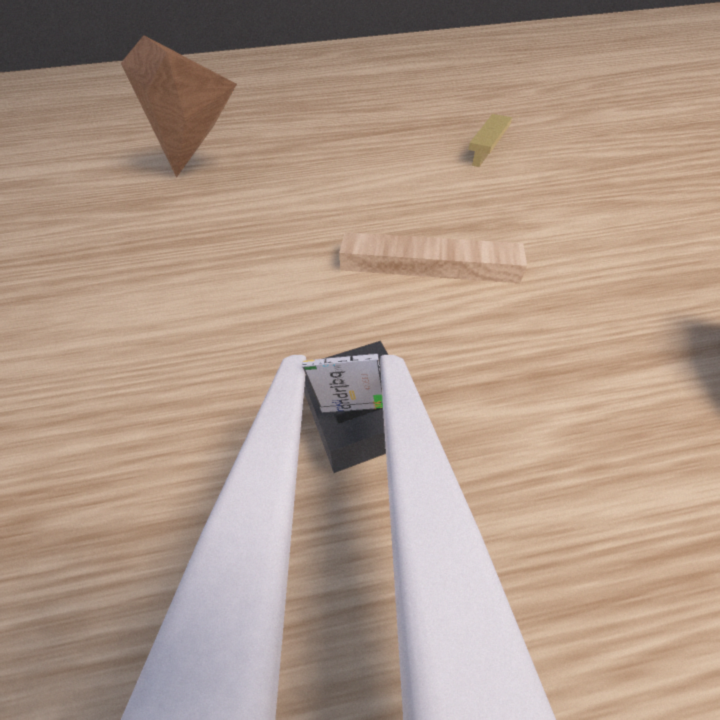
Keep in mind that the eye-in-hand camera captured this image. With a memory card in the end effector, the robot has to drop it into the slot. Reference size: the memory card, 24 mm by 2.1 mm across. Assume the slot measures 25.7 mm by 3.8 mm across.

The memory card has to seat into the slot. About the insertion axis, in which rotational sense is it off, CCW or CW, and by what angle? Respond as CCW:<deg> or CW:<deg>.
CW:20
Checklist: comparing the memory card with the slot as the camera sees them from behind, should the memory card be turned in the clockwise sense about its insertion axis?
No
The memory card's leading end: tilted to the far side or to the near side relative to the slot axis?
Far side
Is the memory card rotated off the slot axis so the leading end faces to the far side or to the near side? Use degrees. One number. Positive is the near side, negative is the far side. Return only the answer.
-3
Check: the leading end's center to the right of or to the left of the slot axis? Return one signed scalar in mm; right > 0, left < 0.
-5
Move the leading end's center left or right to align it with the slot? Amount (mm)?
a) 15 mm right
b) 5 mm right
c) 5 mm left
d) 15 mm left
b
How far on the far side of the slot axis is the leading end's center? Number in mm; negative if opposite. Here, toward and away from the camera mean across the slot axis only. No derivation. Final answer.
-3
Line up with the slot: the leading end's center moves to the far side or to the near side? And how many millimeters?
3 mm to the far side
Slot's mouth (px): [367, 408]
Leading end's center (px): [353, 407]
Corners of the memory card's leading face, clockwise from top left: [322, 407], [385, 402], [385, 407], [322, 412]
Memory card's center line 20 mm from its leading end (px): [345, 379]
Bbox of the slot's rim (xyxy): [335, 394, 399, 423]
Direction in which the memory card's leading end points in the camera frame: [0.15, 0.57, 0.81]
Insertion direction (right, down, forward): [0.03, 0.61, 0.79]
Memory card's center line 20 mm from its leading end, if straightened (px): [352, 377]
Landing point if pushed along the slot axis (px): [353, 415]
